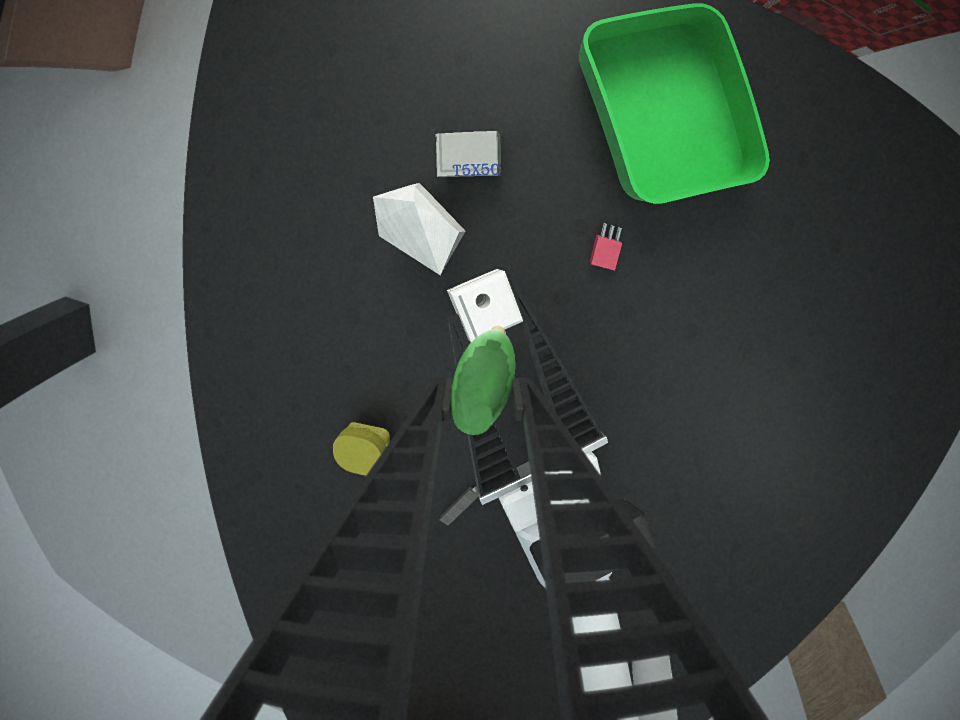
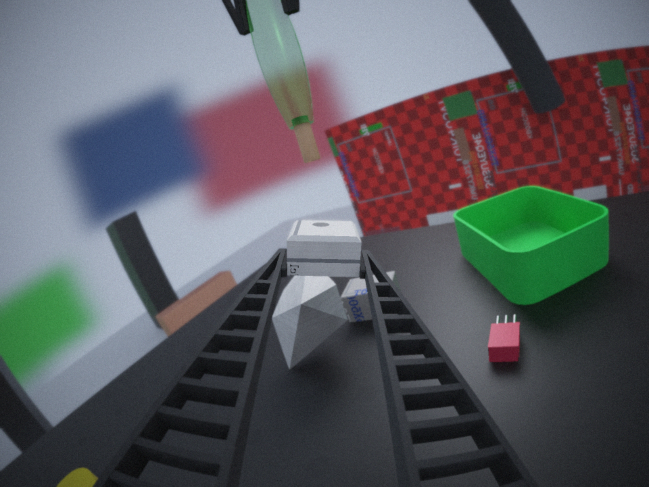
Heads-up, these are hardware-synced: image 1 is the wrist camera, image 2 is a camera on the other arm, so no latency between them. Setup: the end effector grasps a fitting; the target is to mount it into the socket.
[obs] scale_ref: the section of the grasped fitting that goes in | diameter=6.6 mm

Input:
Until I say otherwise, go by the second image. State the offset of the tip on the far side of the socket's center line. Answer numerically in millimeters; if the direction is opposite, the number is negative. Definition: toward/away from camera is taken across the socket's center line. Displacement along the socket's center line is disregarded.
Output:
-8.9
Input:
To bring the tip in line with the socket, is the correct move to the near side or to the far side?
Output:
far side
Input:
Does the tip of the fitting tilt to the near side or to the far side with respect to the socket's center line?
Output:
near side
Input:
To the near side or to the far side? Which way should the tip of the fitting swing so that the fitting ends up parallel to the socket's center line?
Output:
far side
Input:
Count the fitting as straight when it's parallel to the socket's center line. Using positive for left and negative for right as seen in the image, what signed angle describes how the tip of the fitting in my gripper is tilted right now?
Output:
-17.8°
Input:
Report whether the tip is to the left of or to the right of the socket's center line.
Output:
left
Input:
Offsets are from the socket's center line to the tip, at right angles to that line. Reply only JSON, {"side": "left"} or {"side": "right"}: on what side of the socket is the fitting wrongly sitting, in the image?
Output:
{"side": "left"}
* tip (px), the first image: (497, 332)
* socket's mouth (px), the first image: (483, 300)
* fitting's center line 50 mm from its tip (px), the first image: (487, 368)
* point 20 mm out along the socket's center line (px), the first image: (493, 307)
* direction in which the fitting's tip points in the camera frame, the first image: [0.11, -0.29, 0.95]
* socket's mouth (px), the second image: (320, 224)
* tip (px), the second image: (312, 160)
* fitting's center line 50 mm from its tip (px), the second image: (277, 48)
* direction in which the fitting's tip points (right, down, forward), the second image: [0.29, 0.94, 0.19]
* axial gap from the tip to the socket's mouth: 27.9 mm
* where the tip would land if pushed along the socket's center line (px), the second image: (311, 229)
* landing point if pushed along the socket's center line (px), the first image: (482, 320)
